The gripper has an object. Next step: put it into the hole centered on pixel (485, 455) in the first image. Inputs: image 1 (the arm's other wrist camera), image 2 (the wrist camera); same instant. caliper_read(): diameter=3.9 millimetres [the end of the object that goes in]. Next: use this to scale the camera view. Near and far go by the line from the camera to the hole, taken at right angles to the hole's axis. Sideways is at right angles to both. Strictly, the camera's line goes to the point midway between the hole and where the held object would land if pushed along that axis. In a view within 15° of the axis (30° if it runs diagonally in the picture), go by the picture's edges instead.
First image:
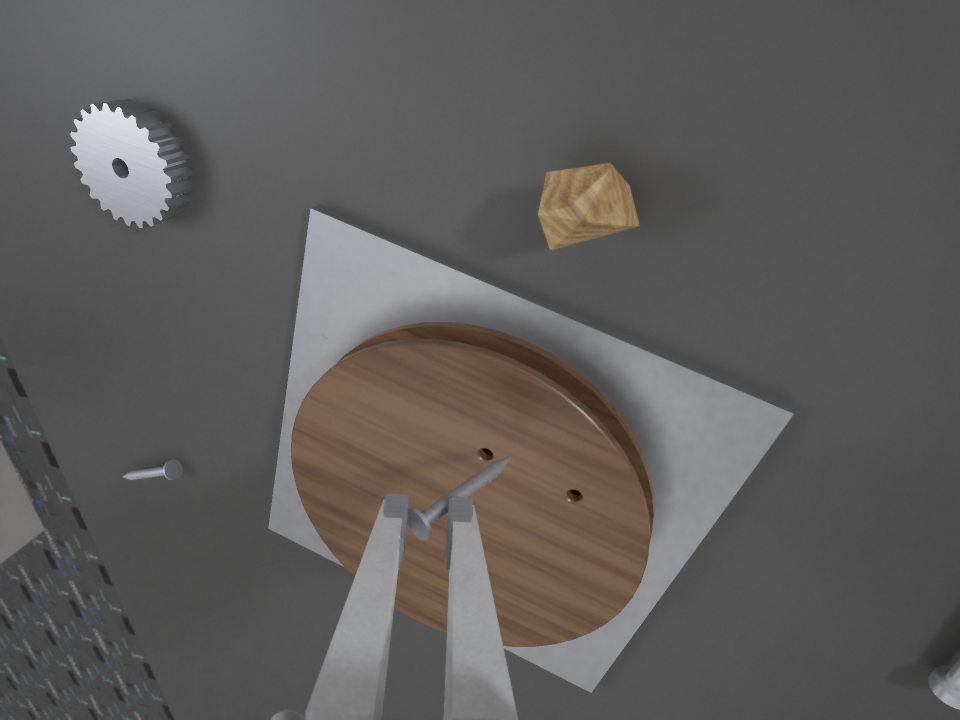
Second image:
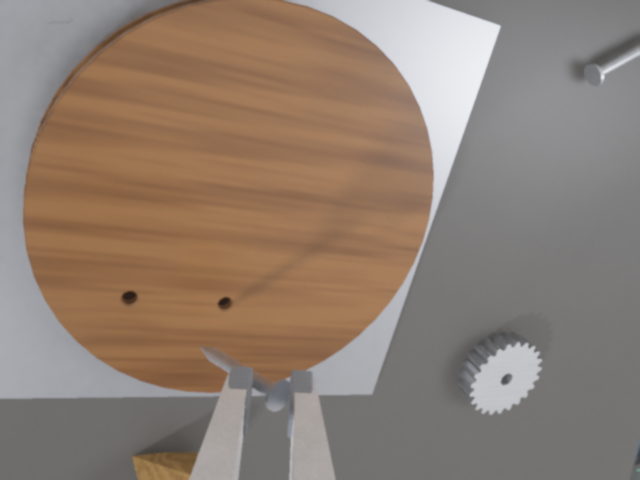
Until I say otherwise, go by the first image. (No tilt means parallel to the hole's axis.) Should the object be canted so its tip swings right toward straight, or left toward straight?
Left
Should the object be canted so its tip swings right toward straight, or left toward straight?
Left
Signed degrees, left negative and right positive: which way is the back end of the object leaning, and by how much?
-22°
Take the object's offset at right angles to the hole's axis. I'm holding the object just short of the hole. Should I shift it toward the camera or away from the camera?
I should shift it away from the camera.
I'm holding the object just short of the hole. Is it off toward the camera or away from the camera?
It's off toward the camera.
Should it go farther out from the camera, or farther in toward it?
Farther out from the camera, 10.7 mm.
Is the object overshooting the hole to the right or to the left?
right
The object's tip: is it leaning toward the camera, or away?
toward
